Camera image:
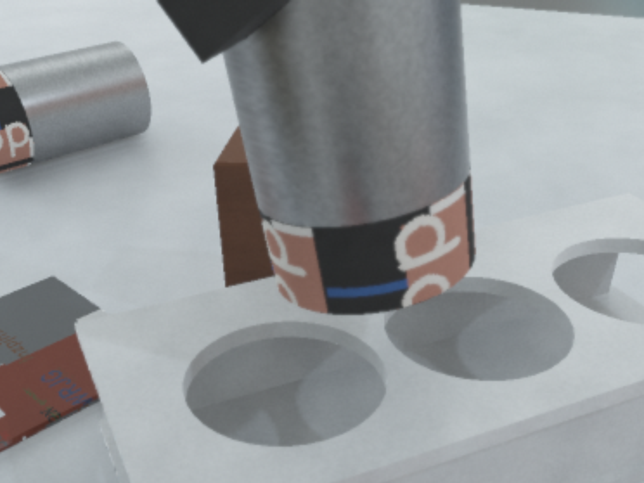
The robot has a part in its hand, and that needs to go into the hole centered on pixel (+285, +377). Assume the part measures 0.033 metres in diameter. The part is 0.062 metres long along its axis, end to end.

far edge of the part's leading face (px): (370, 223)
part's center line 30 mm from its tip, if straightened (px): (381, 74)
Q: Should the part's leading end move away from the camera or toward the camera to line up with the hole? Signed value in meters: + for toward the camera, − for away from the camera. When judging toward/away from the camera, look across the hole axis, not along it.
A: 0.0088
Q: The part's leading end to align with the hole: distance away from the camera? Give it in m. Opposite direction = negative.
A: -0.0088
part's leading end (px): (374, 264)
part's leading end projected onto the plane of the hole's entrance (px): (371, 347)
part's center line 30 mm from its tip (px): (346, 75)
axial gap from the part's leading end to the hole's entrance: 0.0166 m
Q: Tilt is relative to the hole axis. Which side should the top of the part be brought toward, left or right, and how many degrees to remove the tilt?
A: Right, 9°
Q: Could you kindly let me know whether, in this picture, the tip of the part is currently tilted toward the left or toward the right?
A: The tip is tilted toward the right.
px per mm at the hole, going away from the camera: 3.6
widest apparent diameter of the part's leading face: 201 px
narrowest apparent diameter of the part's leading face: 91 px
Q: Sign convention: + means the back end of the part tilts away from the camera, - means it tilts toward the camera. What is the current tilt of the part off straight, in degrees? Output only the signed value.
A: +3
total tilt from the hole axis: 10°
